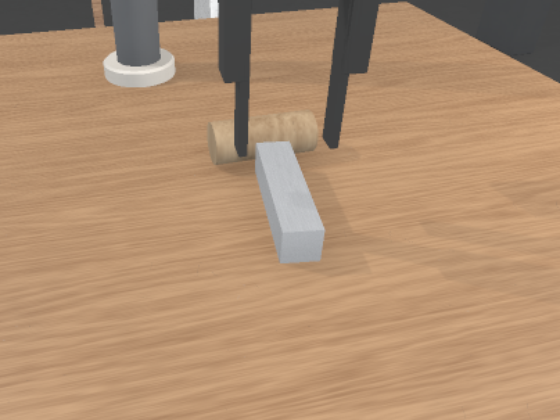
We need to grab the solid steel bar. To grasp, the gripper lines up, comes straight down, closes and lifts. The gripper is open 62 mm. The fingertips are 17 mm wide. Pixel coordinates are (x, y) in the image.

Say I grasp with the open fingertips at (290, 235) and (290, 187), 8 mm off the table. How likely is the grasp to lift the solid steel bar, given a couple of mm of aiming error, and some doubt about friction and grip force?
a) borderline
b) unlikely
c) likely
b
